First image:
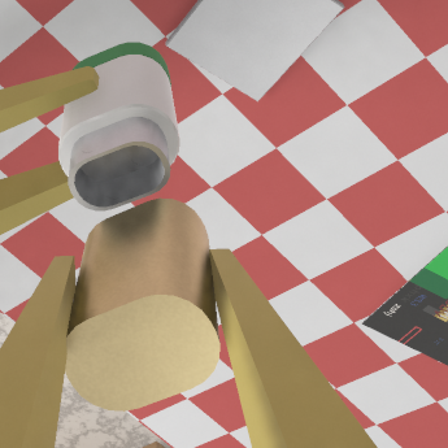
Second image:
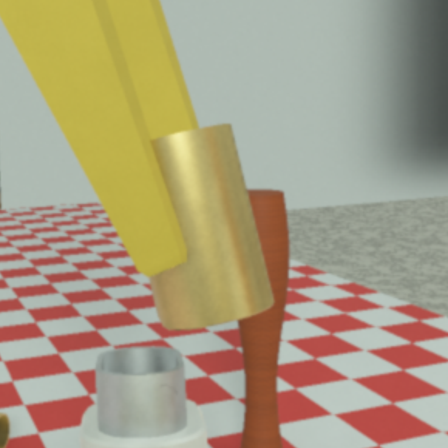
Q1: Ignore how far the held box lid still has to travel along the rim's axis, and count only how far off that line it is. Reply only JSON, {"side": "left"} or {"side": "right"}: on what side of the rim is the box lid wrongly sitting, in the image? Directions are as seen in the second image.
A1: {"side": "right"}
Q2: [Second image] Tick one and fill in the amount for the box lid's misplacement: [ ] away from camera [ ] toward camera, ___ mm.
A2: Away from camera, 1.1 mm
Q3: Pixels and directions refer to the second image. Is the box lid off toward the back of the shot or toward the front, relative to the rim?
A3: Toward the back
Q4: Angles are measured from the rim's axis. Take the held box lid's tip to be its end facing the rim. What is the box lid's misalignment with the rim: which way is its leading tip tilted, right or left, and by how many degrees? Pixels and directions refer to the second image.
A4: Right, 10 degrees
